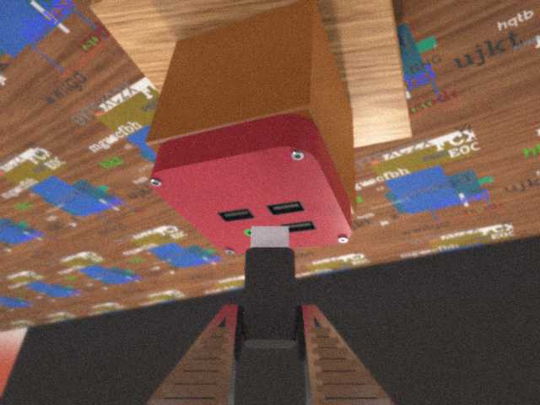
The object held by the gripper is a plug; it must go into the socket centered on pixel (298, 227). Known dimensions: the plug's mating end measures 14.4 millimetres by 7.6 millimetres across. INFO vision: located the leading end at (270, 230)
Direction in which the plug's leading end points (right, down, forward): [0.00, -0.83, 0.56]
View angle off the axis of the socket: 61°
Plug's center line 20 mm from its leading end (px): (270, 278)

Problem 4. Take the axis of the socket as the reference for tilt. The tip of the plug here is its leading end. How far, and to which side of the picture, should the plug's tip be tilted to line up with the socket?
4° to the right

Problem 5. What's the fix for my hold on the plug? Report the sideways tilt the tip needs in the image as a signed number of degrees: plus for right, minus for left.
4°
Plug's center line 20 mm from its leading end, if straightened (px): (265, 278)

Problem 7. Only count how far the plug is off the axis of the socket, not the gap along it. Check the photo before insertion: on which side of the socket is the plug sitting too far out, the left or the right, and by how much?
The left, 12.1 mm

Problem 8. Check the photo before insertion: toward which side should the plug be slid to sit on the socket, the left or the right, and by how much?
The right, 12.1 mm

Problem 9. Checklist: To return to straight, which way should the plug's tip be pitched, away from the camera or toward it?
The tip should be pitched 2° toward the camera.
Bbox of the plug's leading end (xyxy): [251, 225, 288, 235]

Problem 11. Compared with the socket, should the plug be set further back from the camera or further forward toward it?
Further back

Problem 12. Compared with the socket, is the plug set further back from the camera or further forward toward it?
Further forward
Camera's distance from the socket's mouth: 19.3 cm
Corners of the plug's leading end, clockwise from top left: (251, 225), (288, 225), (287, 235), (252, 235)
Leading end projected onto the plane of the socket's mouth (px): (273, 194)

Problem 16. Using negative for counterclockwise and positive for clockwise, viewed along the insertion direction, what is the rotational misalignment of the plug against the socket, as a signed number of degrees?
+22°
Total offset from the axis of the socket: 29.3 mm
